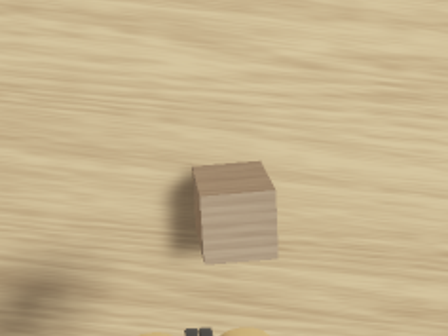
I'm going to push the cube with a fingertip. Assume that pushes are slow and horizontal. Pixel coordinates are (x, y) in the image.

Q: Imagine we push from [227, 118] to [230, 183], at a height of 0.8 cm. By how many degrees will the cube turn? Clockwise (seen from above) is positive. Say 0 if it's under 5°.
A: 0

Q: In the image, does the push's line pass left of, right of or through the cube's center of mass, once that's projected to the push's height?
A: Through it

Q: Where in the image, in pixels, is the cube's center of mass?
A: [233, 210]
